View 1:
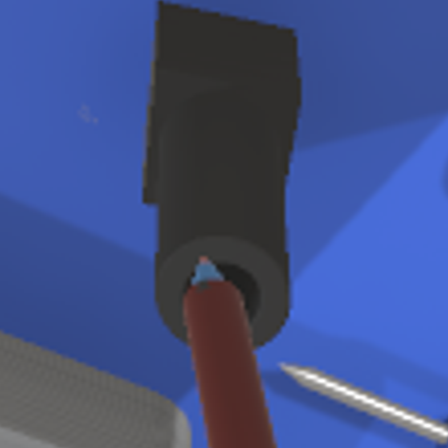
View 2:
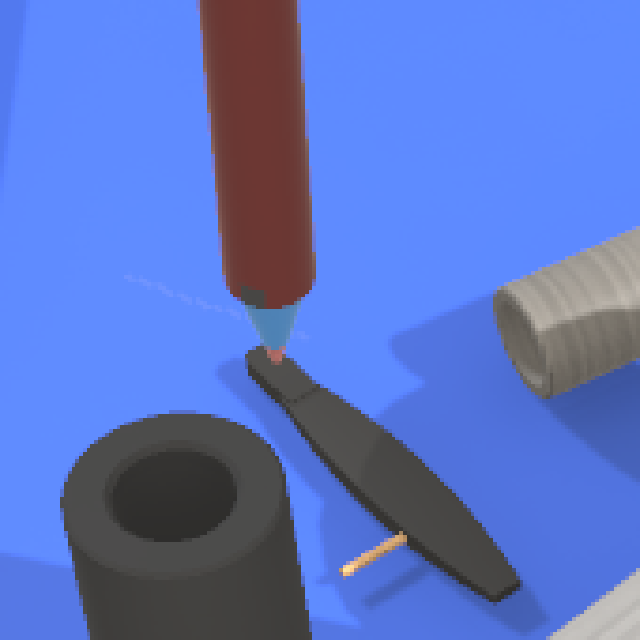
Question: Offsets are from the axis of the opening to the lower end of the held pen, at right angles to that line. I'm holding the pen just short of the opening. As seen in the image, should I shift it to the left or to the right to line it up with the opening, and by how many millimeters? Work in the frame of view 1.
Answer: To the right, 2.6 mm
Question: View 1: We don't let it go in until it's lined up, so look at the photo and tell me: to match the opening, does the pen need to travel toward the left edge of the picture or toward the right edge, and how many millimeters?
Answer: Toward the right edge, 2.6 mm
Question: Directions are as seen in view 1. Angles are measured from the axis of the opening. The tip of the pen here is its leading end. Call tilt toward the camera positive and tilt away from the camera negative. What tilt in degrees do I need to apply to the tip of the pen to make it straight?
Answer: +2°
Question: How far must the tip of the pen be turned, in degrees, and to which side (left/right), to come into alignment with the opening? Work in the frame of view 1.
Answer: 6 degrees, right
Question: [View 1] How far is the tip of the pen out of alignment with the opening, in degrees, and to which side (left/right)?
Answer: 6 degrees, left
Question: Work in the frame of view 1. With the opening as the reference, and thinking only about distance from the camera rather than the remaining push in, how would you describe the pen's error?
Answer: Closer to the camera than the target
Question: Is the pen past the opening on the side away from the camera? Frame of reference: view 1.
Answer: No
